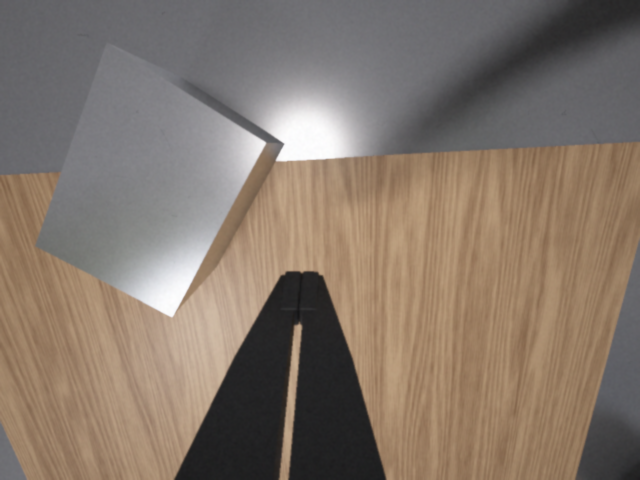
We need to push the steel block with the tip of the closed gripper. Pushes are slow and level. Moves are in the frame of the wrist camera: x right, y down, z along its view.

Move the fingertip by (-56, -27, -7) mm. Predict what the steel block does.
It slides, and turns clockwise by about 25° (seen from above).
